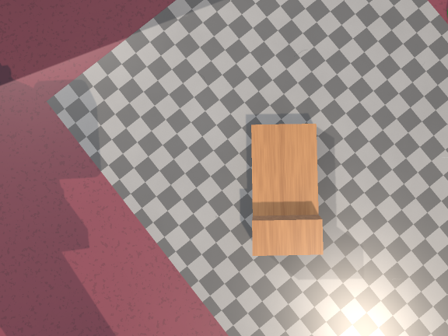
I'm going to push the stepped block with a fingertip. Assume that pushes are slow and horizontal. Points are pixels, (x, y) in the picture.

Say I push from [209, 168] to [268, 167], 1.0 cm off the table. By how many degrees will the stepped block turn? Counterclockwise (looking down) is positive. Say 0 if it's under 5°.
-22
